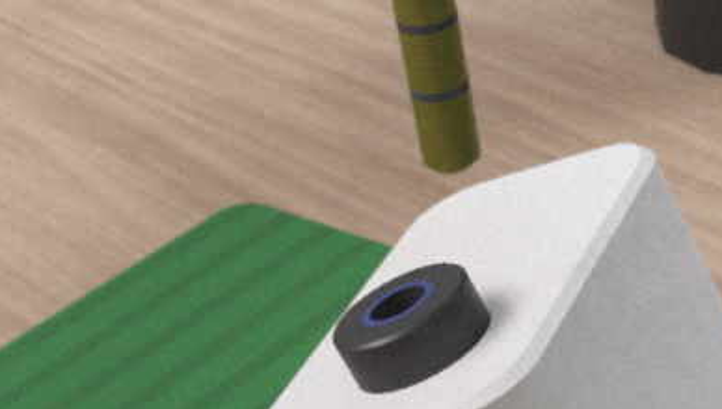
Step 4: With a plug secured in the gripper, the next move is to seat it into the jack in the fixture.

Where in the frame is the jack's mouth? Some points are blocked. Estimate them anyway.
[397, 303]
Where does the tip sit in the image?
[453, 163]
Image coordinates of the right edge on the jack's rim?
[425, 288]
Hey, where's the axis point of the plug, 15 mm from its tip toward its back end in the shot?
[429, 34]
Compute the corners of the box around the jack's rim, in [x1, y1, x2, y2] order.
[370, 285, 425, 321]
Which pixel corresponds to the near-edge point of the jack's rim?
[402, 313]
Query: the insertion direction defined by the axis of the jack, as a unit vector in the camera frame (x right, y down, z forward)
[0.42, 0.78, 0.45]
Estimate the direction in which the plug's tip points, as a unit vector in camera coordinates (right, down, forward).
[0.12, 0.77, 0.62]
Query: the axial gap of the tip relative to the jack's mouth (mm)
12 mm
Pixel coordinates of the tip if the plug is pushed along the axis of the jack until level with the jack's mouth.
[501, 253]
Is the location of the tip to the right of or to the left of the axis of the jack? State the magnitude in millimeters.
right, 13 mm
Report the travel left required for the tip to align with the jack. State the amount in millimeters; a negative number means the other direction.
13
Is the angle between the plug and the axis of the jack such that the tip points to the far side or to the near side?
far side
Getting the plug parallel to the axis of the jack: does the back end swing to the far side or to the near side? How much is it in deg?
far side, 13°
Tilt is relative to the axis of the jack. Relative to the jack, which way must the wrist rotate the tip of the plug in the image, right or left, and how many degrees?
Right, 15 degrees
